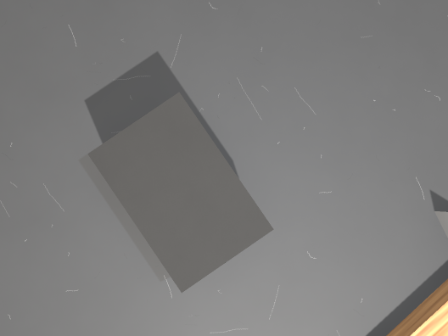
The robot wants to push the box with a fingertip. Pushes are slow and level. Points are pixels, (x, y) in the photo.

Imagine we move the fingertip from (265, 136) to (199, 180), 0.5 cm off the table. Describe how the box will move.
It slides along with almost no turn.
